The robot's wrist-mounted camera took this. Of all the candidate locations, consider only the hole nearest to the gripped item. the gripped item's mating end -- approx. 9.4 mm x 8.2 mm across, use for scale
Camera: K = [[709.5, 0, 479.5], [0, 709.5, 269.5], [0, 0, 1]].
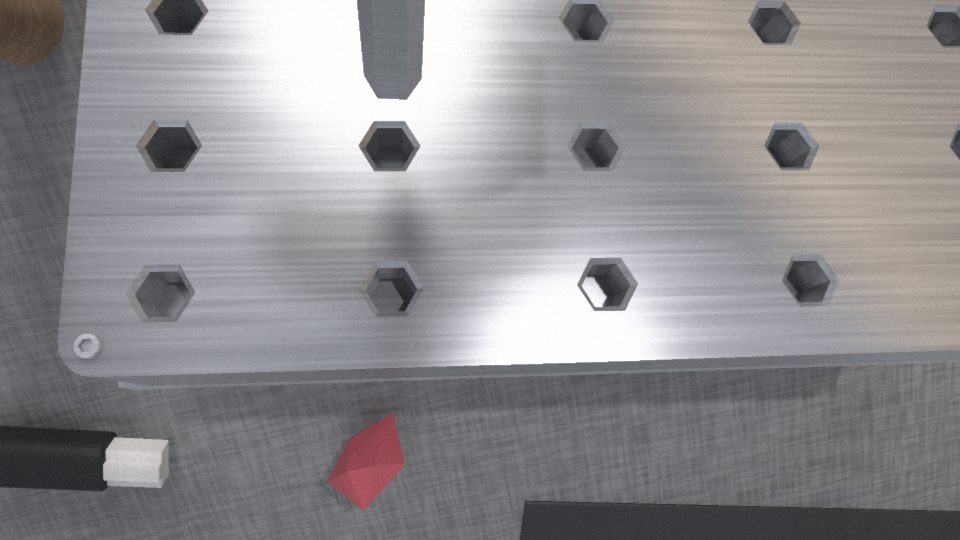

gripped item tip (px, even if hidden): (393, 79)
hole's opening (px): (389, 145)
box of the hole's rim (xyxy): [366, 125, 413, 166]
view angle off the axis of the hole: 22 degrees
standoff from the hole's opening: 25 mm
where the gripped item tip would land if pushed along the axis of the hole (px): (395, 140)
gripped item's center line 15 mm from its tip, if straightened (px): (390, 29)

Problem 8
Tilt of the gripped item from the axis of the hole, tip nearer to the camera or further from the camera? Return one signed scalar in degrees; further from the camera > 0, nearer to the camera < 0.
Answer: -6

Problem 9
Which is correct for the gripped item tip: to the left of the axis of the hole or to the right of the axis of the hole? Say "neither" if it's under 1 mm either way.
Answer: right

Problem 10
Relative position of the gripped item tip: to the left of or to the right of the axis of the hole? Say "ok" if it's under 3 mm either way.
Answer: ok

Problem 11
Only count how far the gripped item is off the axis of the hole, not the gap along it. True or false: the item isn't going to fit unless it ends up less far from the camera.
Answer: True

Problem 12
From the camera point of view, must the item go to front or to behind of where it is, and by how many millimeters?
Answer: To front, 1 mm

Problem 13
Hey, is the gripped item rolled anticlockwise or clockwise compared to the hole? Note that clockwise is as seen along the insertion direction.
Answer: clockwise
